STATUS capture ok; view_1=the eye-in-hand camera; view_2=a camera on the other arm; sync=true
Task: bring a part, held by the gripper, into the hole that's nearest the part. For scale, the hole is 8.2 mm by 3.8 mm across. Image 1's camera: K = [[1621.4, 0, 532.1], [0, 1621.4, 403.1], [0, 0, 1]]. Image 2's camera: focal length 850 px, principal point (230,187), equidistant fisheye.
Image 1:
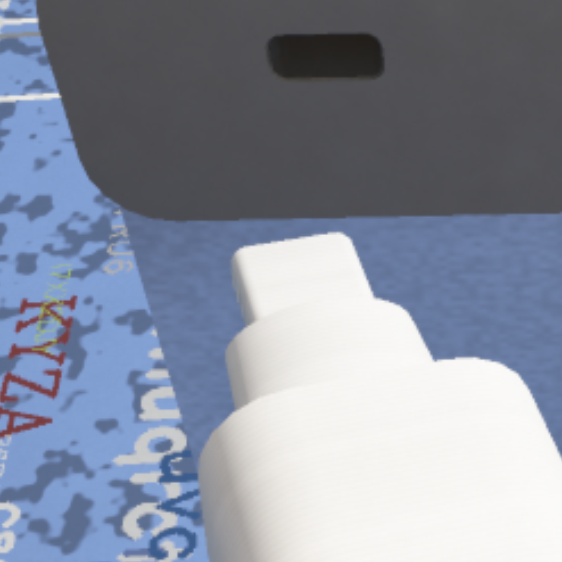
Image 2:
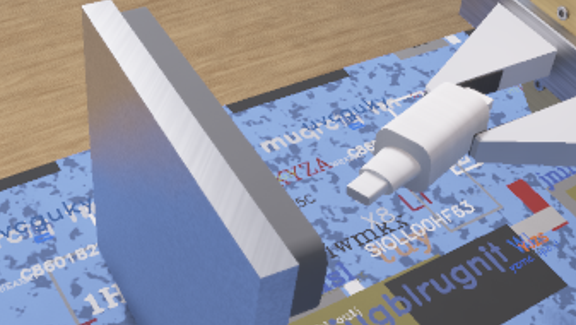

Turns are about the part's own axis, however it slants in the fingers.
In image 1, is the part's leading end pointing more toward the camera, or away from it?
away

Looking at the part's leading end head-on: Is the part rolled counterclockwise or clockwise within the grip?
counterclockwise

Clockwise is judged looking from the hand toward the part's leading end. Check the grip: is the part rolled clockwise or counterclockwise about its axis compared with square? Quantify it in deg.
clockwise, 6°

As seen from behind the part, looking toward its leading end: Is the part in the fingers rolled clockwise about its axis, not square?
yes

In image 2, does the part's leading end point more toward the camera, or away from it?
toward
